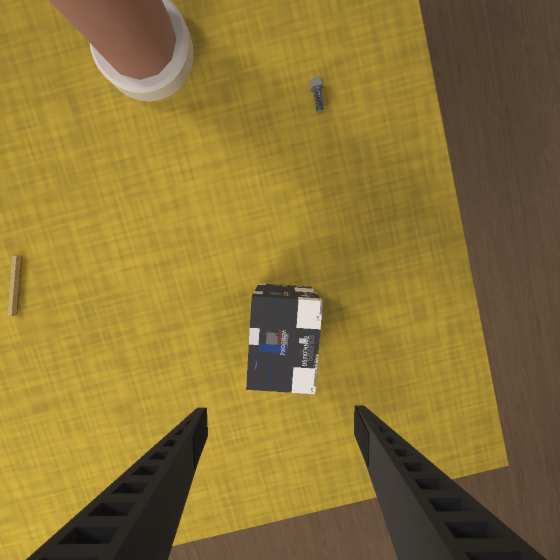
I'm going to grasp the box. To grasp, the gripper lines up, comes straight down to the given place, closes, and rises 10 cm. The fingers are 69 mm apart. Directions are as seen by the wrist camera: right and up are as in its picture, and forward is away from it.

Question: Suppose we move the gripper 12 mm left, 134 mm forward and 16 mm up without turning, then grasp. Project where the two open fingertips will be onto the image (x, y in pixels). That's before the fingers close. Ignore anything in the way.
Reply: [229, 336] and [305, 335]

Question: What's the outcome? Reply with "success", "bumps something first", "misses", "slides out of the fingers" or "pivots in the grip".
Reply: bumps something first

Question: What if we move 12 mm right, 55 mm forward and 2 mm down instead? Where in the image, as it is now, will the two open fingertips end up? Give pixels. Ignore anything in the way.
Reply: [245, 386] and [352, 384]

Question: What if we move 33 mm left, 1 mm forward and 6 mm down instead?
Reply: [137, 434] and [283, 432]
